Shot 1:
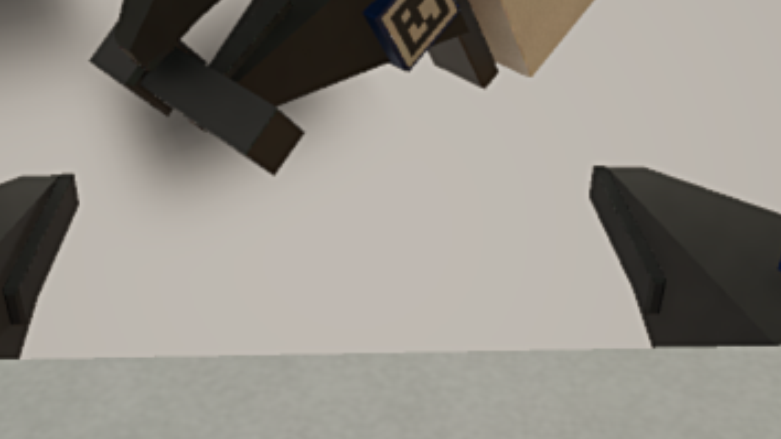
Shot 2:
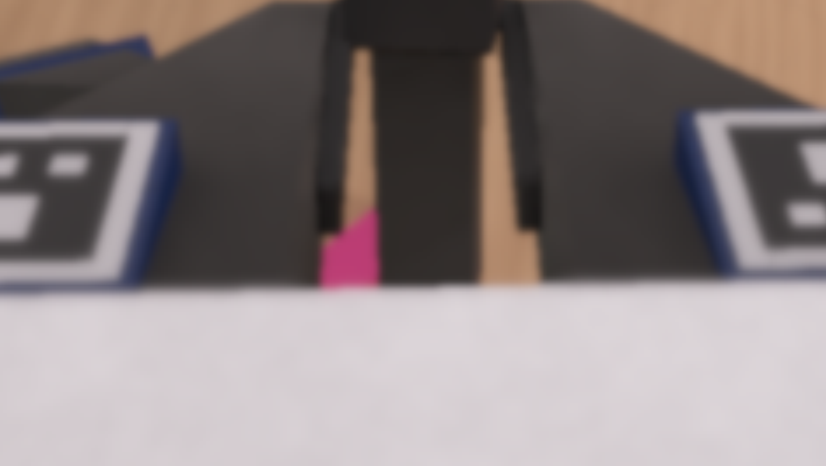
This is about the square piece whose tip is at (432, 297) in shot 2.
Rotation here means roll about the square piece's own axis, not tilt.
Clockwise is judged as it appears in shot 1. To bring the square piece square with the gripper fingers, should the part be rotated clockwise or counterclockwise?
Clockwise
